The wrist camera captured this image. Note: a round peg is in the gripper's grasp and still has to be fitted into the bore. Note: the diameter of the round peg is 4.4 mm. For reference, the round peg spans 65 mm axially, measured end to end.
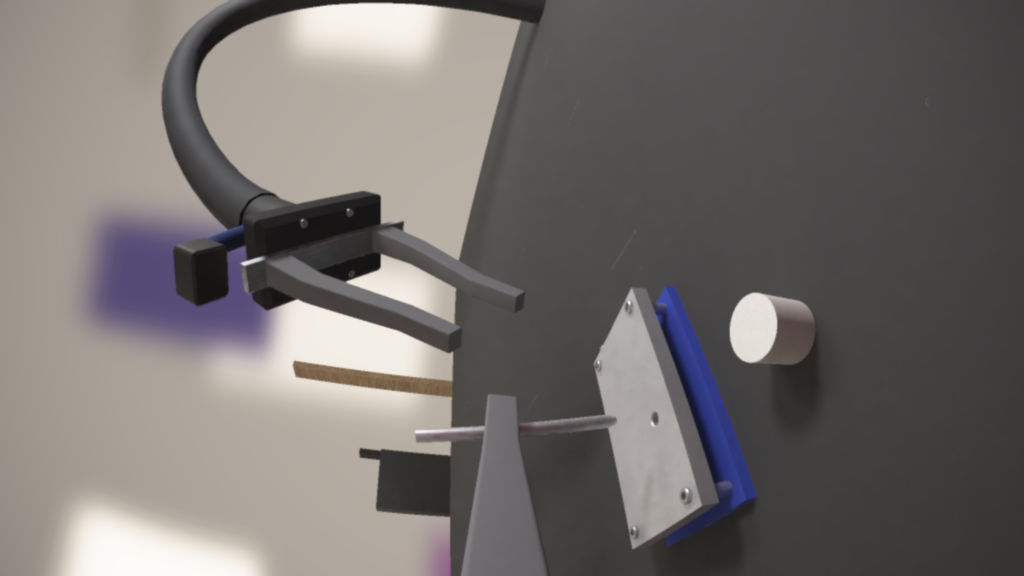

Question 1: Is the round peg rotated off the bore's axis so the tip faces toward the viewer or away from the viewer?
toward
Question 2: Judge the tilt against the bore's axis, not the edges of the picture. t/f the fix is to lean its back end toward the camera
true
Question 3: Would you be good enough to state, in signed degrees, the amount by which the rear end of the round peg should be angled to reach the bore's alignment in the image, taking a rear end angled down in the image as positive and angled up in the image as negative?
-5.8°
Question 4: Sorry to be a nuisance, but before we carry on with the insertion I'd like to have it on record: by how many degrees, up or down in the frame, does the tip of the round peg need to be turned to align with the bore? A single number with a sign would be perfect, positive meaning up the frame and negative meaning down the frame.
-5.8°
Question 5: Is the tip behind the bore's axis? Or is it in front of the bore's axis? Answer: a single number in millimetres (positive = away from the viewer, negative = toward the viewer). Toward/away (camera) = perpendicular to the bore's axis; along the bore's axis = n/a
-0.1
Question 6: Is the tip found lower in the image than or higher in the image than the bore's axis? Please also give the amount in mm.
higher, 0.1 mm
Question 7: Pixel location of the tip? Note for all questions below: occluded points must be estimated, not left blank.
[615, 420]
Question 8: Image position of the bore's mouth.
[654, 419]
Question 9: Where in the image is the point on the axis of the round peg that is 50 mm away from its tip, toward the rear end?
[462, 434]
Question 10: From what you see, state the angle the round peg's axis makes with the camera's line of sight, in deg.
74.2°
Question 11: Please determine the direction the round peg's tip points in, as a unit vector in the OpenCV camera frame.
[1.00, -0.06, 0.06]
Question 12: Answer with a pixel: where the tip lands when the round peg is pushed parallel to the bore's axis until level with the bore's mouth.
[654, 418]
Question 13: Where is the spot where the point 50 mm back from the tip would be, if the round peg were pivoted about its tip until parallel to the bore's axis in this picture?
[461, 418]
